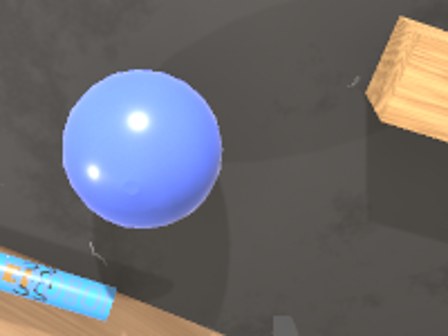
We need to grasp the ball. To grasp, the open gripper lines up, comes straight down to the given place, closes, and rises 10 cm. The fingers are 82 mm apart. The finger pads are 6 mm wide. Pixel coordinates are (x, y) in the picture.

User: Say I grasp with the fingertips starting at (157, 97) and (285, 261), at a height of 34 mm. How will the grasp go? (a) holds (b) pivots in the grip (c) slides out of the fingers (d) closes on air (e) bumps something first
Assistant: e
